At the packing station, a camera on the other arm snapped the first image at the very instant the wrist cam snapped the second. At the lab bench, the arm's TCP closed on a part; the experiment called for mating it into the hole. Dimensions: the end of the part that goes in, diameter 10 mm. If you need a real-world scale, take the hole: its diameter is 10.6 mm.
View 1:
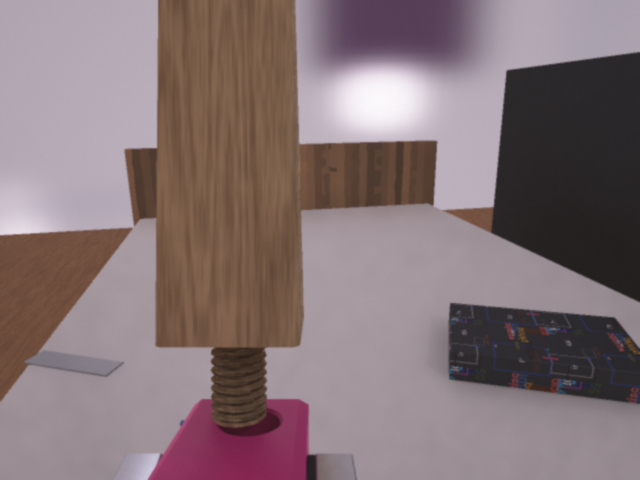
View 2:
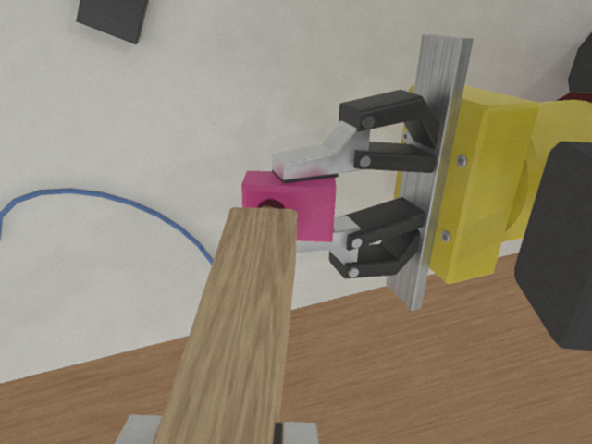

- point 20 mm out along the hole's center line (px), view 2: [266, 238]
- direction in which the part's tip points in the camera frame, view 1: [0.00, 1.00, 0.07]
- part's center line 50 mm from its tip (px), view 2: [251, 298]
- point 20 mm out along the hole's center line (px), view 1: [249, 308]
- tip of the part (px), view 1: [239, 416]
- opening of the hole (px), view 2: [271, 212]

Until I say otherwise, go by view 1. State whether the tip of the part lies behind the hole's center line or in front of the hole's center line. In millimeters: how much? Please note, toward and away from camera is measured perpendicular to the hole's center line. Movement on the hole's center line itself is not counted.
behind, 1.6 mm
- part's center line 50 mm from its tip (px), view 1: [236, 134]
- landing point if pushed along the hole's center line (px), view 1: [239, 417]
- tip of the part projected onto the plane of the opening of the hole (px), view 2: [267, 217]
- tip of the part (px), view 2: [267, 217]
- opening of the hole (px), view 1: [250, 420]

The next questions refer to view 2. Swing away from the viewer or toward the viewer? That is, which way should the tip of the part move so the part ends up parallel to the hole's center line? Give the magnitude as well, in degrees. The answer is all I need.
0 deg
